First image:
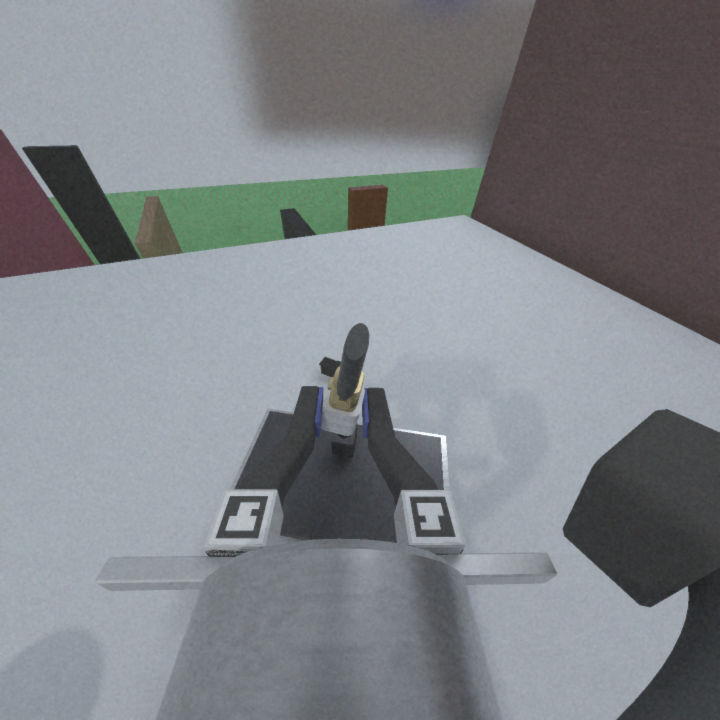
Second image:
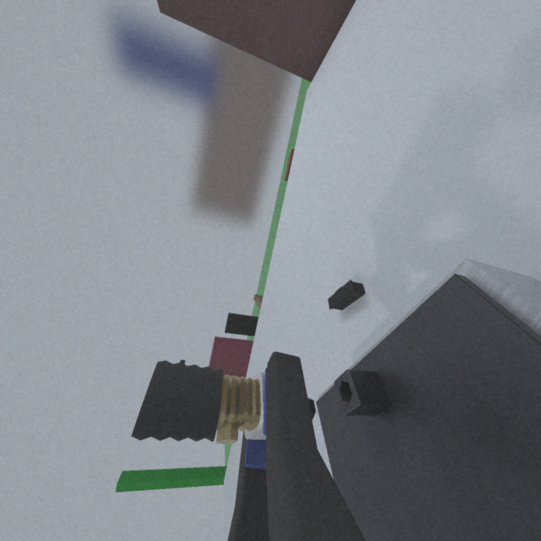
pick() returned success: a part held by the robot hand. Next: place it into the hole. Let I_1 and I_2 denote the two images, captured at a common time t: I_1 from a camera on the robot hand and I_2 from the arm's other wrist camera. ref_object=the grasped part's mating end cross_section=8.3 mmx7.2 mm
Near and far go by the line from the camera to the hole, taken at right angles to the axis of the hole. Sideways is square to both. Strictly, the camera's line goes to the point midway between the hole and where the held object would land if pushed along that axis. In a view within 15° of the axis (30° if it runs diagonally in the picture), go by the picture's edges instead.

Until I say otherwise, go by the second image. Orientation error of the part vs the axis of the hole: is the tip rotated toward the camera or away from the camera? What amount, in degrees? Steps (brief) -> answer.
If it were straight, the part would be seen about 63° from end-on
It's seen about 55° from end-on
Its tail end leans 63 - 55 = 8° toward the camera, so its tip points away from the camera
Final answer: Away, 8°

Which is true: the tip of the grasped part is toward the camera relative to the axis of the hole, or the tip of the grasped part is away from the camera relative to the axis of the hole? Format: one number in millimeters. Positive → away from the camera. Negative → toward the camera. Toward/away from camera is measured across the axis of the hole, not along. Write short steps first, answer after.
The second image: tip at (310, 408), hole at (345, 391)
The first image: tip at (338, 424), hole at (344, 431)
Let g be the gap along the axis, d the offset away from the second image's camera, and s the offset downward in the second image
s ≈ 6.8 mm
In the second image it looks 14.7 mm out along the axis: 0.81 g + 0.58 d - 0.02 s = 14.7
In the first image it looks -3.4 mm across the axis (right is positive): -0.85 d - 0.53 s = -3.4
Solving: g = 18.5 mm, d = -0.2 mm
Final answer: -0.2

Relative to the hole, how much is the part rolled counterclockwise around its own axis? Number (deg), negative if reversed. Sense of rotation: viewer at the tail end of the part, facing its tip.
-1

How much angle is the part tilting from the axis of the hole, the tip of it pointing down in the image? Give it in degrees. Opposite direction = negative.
+3
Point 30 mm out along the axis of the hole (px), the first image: (344, 402)
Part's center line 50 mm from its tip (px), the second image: (186, 398)
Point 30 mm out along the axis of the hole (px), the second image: (283, 388)
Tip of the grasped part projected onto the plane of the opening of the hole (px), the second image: (348, 409)
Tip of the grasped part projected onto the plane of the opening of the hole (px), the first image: (338, 440)

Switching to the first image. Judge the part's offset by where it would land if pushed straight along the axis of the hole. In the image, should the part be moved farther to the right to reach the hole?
Yes

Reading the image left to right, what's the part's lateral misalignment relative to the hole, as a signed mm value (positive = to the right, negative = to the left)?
-3.5 mm
